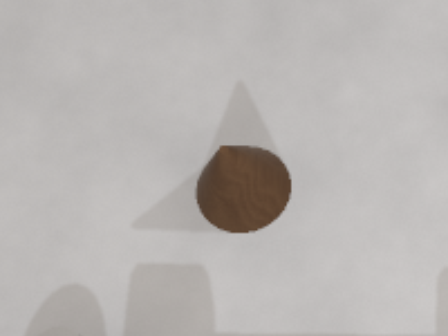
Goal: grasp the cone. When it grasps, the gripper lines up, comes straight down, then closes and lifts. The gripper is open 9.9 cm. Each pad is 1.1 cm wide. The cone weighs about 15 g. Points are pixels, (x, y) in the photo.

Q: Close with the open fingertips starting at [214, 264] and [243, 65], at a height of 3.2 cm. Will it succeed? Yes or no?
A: Yes
